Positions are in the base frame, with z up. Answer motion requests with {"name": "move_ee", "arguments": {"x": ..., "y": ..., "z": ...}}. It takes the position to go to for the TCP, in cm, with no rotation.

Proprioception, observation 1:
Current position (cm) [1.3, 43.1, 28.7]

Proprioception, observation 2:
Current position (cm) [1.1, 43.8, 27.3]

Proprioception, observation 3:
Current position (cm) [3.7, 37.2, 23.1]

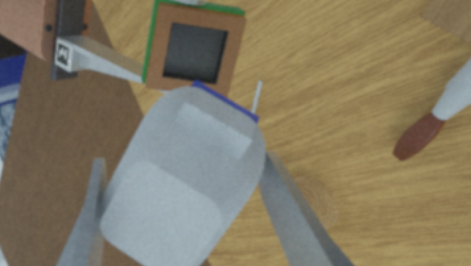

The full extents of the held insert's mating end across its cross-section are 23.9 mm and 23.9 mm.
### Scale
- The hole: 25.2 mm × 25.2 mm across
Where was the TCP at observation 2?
[1.1, 43.8, 27.3]

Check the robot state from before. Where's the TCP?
[3.7, 37.2, 23.1]

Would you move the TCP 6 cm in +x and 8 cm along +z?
{"name": "move_ee", "arguments": {"x": 9.7, "y": 37.2, "z": 31.1}}
